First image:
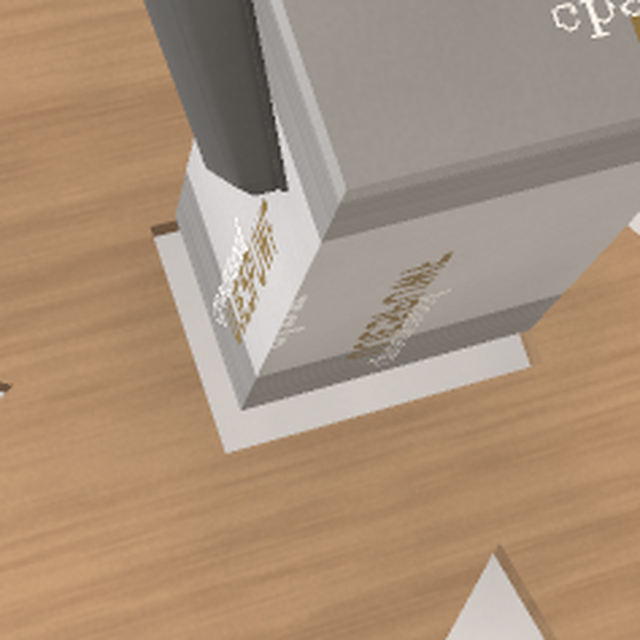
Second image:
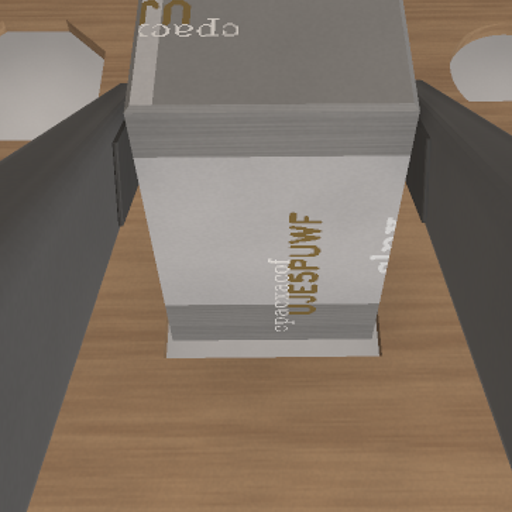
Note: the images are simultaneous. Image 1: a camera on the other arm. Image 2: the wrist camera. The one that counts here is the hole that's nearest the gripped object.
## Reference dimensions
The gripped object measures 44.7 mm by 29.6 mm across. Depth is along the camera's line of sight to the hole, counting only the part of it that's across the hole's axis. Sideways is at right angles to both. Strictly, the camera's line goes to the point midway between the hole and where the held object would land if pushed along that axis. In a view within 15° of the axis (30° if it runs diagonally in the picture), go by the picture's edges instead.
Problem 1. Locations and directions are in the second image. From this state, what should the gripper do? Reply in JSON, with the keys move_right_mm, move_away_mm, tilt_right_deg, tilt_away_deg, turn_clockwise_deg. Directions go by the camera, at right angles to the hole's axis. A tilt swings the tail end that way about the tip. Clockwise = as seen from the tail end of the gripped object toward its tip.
{"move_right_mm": 0.1, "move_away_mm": 1.3, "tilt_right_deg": 0, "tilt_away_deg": 0, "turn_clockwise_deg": 0}
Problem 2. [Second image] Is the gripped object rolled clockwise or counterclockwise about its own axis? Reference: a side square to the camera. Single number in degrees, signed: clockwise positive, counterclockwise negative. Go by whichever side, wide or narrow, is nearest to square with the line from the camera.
0
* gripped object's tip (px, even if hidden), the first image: x=354, y=276
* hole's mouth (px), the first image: x=350, y=296
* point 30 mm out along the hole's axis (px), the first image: x=392, y=224
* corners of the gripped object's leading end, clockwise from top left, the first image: x=182, y=222, x=459, y=153, x=520, y=328, x=243, y=405
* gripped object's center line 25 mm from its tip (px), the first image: x=389, y=214
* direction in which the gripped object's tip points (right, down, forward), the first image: [-0.23, 0.18, 0.96]
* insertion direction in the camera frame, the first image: [-0.23, 0.18, 0.96]
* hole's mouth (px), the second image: x=272, y=288
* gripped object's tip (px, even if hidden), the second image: x=271, y=282
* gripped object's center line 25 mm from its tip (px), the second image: x=271, y=226
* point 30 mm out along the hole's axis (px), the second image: x=271, y=221
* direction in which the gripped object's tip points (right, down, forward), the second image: [0.00, 0.62, 0.78]
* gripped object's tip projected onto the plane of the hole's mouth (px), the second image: x=271, y=293
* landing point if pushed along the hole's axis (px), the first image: x=347, y=287
